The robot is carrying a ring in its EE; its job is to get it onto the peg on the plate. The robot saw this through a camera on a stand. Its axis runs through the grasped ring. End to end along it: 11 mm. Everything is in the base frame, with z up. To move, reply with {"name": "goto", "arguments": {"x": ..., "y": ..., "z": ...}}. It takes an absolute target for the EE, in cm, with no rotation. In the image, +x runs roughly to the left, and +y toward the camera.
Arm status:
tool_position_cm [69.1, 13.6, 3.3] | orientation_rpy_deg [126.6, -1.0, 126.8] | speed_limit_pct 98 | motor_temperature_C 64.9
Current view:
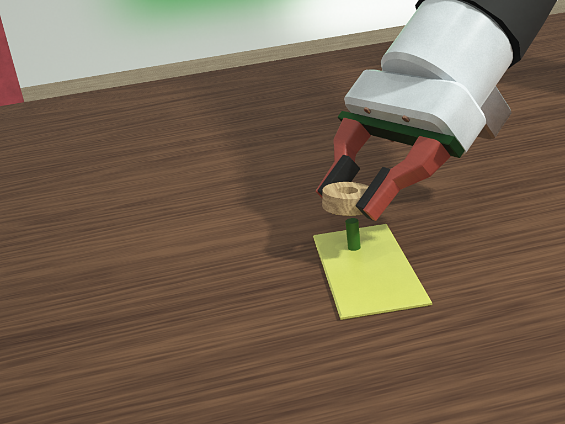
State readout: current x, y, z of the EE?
[69.1, 13.6, 3.3]
